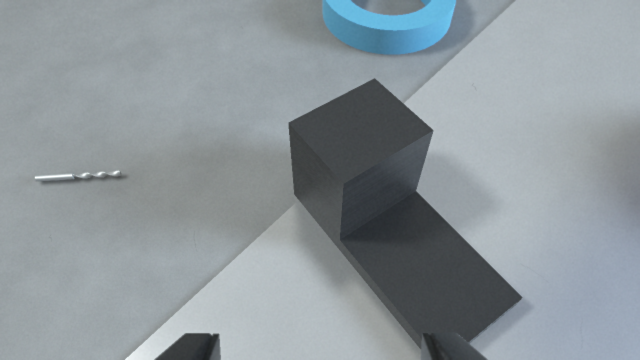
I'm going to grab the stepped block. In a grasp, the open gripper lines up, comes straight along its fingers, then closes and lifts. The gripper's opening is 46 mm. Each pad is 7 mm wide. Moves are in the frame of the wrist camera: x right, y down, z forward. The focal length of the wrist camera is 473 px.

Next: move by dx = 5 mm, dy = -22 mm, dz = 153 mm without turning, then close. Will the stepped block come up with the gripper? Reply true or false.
false

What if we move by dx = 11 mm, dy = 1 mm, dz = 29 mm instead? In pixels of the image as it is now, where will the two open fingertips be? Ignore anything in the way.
(278, 313) and (437, 313)
